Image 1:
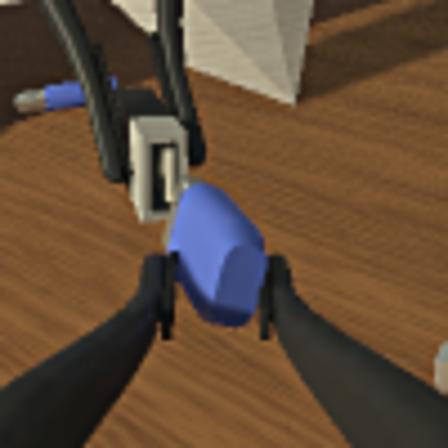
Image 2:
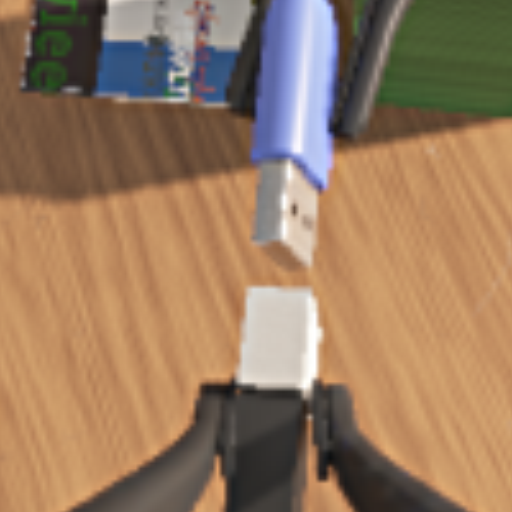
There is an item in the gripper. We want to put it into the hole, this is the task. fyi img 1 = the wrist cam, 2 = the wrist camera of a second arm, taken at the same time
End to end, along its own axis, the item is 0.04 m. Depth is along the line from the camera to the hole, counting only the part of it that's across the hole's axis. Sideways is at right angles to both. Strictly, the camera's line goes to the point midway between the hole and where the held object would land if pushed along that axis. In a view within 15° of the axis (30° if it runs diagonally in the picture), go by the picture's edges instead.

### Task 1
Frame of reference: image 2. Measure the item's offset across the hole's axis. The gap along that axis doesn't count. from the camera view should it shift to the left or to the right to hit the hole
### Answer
to the right
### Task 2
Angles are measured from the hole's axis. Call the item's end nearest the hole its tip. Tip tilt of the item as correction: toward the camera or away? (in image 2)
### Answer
As correction, the tip should be tilted 3° toward the camera.
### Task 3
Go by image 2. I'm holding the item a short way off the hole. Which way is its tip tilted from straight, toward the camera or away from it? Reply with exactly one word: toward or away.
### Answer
away
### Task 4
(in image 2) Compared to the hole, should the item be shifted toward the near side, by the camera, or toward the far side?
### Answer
Toward the near side, 3.4 mm.
